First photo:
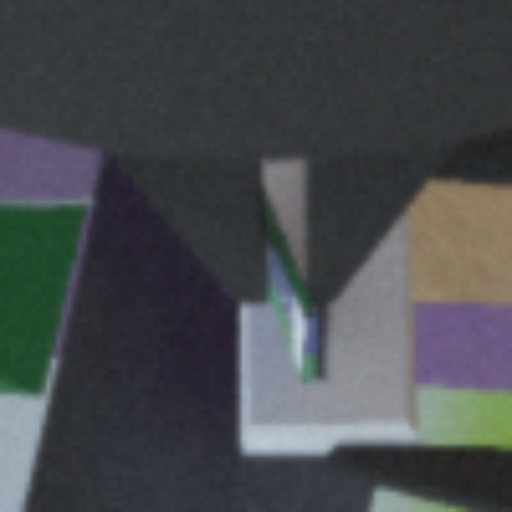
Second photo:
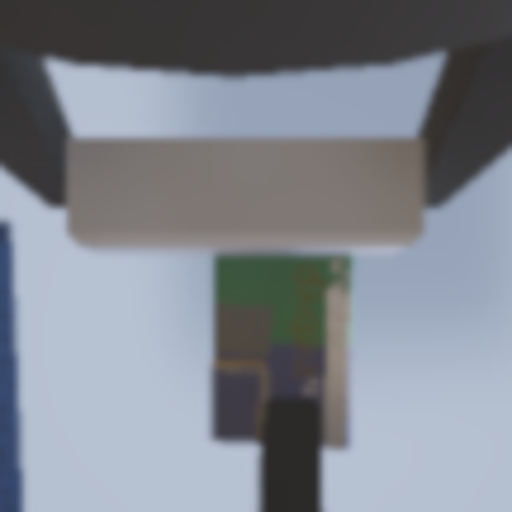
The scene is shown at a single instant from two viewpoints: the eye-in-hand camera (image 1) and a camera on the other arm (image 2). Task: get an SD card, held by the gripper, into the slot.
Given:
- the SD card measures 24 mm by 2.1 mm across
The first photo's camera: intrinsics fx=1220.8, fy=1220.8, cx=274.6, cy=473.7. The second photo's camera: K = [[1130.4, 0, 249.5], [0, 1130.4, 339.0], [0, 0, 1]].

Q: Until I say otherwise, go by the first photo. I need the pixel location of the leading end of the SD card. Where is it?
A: (282, 316)
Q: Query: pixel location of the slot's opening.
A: (316, 306)
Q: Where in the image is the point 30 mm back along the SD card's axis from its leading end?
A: (280, 248)
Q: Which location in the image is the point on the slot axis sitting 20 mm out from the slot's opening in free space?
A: (317, 265)
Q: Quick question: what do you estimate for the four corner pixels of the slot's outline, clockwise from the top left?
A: (306, 236), (323, 235), (326, 378), (308, 378)
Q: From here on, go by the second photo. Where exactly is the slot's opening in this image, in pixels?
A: (273, 250)
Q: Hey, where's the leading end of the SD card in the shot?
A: (283, 254)
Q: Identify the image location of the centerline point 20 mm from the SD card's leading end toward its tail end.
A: (280, 373)
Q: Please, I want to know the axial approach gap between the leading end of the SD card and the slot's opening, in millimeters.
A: 0.4 mm
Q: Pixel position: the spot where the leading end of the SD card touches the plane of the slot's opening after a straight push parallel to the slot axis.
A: (283, 252)
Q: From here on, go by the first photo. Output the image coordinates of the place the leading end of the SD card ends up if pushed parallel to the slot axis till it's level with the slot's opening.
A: (282, 317)
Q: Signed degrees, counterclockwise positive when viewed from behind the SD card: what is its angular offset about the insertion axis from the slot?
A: +20
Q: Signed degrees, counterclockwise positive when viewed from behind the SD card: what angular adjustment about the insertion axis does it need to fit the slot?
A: -20
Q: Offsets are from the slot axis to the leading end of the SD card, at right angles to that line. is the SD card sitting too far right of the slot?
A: no
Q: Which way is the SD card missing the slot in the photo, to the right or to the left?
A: It's missing it to the left.
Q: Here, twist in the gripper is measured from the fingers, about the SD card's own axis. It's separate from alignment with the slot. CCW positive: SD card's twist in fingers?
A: +20°
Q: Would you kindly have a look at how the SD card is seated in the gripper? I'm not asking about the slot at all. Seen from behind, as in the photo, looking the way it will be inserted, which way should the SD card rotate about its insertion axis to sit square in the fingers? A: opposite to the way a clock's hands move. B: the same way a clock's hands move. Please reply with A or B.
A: B
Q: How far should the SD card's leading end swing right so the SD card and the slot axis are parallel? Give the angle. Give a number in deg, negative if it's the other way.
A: 0
